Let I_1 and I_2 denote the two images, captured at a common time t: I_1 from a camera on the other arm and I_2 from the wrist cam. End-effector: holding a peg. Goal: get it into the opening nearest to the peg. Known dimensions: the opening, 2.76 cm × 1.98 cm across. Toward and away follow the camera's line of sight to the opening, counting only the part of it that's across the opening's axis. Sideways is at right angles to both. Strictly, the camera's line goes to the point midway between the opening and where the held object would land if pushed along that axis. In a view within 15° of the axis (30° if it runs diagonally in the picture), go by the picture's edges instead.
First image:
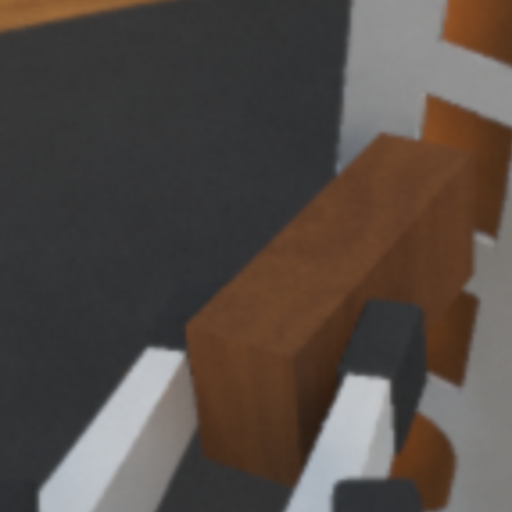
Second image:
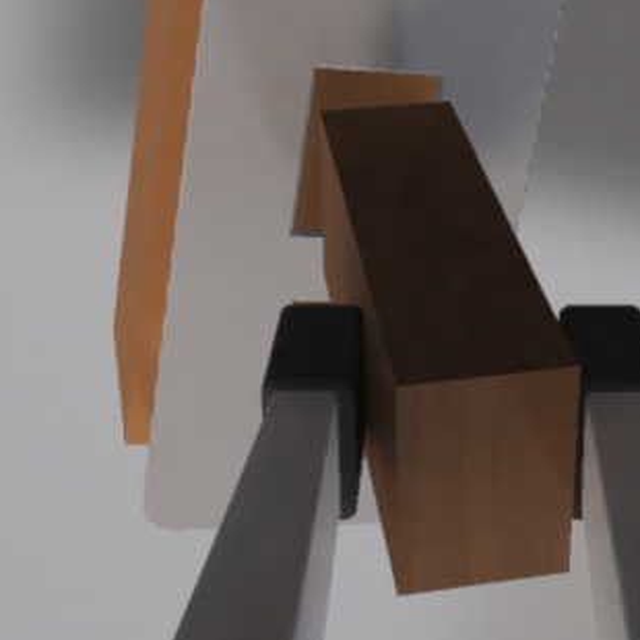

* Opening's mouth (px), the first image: (460, 170)
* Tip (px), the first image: (428, 203)
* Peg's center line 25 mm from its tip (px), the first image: (368, 271)
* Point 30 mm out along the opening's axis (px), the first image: (382, 248)
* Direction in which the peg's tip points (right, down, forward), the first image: [0.54, -0.49, 0.68]
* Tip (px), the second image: (385, 188)
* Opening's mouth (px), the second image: (367, 155)
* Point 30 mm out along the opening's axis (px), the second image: (413, 245)
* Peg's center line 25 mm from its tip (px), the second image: (415, 275)
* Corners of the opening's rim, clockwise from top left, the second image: (317, 68), (442, 77), (413, 236), (292, 232)
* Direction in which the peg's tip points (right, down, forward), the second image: [-0.20, -0.37, 0.91]
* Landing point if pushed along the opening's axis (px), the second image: (367, 153)
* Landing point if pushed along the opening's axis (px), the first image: (459, 171)

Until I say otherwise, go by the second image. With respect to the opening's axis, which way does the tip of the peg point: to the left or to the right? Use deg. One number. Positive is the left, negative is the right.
-4.2

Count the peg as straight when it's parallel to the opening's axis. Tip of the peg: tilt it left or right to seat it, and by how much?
Left by 4.2°

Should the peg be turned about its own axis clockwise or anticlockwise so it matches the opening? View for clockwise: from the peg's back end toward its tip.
Clockwise

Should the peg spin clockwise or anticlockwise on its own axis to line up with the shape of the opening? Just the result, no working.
Clockwise

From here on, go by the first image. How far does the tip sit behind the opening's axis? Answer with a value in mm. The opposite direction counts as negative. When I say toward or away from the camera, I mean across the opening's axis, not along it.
0

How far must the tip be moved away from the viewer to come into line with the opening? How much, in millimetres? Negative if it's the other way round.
0
